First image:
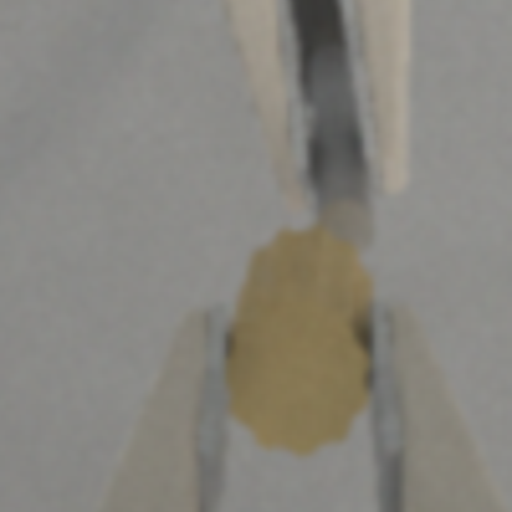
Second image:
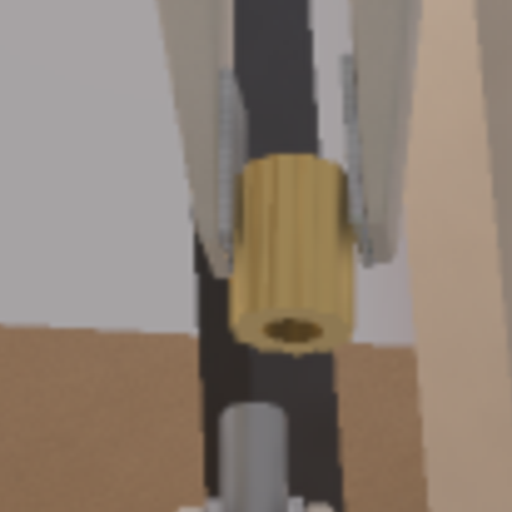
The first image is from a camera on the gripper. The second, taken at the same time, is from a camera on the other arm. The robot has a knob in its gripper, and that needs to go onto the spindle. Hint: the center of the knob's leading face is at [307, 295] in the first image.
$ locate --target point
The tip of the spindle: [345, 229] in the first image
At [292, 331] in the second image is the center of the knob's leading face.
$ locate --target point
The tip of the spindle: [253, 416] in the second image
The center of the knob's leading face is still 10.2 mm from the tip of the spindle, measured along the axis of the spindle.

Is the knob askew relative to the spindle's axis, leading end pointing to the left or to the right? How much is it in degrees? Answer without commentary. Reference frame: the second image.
3° left
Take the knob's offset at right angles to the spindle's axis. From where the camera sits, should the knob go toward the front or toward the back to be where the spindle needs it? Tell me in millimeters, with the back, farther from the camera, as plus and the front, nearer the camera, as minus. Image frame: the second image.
-2 mm
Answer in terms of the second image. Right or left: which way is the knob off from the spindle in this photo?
It's off to the right.
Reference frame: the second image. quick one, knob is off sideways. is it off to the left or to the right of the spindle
to the right
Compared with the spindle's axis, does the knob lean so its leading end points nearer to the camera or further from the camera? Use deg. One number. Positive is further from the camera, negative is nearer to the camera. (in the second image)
5
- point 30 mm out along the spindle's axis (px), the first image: [355, 375]
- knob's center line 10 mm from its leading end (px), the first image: [301, 337]
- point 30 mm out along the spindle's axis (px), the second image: [249, 171]
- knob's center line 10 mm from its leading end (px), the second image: [294, 246]
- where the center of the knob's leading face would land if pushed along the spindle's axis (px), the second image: [296, 421]
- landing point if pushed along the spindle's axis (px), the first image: [306, 250]
